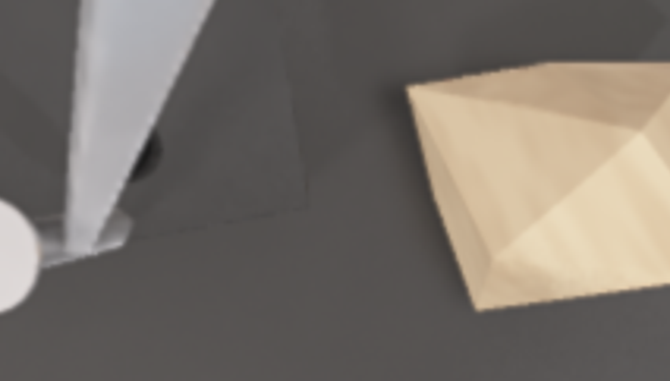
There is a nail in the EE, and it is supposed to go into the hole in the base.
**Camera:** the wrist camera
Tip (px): [131, 221]
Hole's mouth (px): [130, 149]
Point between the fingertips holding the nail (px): [12, 237]
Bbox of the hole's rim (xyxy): [97, 116, 162, 182]
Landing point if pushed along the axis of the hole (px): [131, 221]
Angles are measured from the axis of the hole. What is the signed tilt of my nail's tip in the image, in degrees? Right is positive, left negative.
26°
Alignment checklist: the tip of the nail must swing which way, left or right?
left
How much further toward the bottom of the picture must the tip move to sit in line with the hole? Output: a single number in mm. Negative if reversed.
-8
